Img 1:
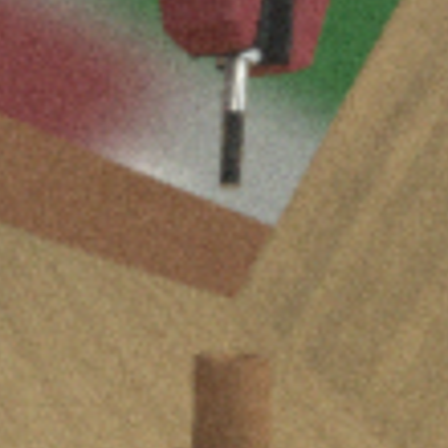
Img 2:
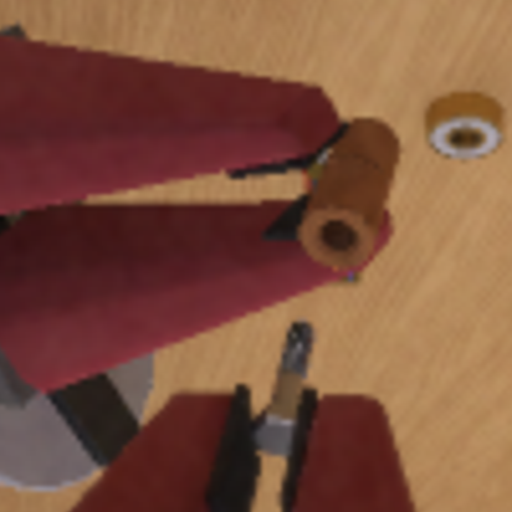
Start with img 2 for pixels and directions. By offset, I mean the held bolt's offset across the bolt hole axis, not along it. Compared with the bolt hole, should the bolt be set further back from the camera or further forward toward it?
Further back

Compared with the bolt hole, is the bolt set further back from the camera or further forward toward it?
Further forward

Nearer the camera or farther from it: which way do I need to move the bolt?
Farther from it.

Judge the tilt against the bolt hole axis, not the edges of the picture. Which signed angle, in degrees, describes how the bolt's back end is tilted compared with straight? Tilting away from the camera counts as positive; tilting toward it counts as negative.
-4°

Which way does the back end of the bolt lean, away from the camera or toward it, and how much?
Toward the camera, 4 degrees.

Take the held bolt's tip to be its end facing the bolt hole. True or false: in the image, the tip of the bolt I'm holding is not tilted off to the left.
False

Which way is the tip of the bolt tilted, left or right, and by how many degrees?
Left, 3 degrees

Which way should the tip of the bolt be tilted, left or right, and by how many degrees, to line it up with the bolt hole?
Right, 3 degrees
